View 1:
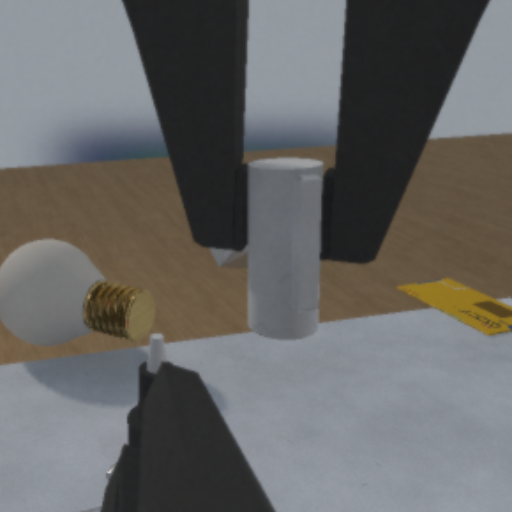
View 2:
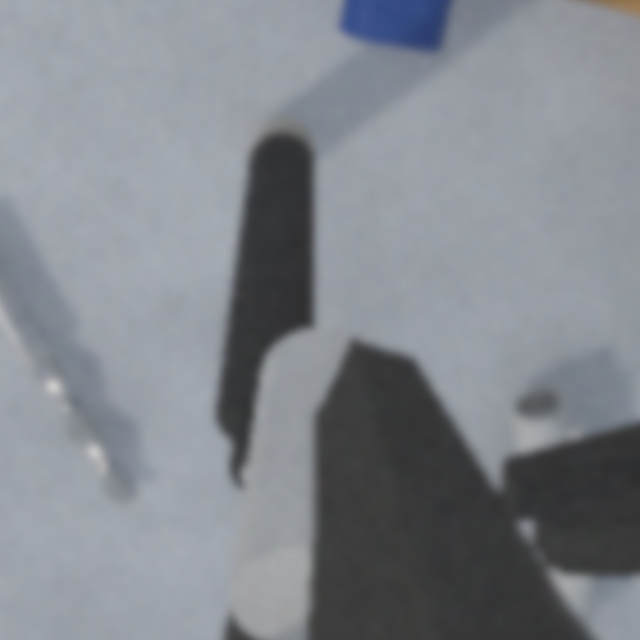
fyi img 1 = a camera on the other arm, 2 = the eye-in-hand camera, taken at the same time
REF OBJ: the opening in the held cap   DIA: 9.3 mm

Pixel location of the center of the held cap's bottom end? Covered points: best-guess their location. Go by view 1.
(282, 326)
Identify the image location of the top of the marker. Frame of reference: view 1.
(156, 336)
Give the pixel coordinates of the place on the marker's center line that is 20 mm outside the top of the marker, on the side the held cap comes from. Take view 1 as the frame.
(155, 237)
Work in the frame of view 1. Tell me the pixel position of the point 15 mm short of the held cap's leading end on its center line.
(283, 244)
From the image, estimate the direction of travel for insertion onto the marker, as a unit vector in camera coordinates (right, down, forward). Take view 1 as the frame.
[0.03, 0.95, 0.30]
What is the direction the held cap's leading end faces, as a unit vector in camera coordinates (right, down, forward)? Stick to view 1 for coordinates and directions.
[0.05, 0.97, 0.25]
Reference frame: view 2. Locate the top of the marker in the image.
(257, 511)
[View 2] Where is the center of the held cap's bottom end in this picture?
(325, 377)
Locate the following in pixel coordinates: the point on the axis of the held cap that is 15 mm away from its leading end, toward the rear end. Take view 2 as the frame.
(317, 481)
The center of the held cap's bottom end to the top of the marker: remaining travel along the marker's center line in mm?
6 mm
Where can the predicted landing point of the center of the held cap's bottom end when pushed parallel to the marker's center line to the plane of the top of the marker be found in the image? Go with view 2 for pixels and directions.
(324, 345)
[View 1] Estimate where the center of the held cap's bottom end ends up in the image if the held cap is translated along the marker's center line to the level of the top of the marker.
(281, 354)
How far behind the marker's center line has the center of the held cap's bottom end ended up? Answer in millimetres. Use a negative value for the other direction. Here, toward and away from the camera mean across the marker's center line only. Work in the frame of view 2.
-23
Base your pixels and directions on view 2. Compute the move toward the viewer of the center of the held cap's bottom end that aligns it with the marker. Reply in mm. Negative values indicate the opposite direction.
-23
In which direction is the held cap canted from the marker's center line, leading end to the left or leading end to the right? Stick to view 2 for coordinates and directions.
right
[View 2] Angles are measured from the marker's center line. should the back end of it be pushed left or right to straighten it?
right
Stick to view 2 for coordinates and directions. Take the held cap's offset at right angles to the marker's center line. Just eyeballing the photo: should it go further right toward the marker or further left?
It should go further left.
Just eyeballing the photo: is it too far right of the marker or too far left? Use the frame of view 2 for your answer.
It's too far right.
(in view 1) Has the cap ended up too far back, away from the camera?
No
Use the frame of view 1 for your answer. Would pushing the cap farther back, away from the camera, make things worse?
No
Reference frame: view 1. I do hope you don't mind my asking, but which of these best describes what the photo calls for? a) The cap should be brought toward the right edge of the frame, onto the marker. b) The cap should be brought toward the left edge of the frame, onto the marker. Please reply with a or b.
b
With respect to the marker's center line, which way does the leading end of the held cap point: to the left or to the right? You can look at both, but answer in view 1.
right
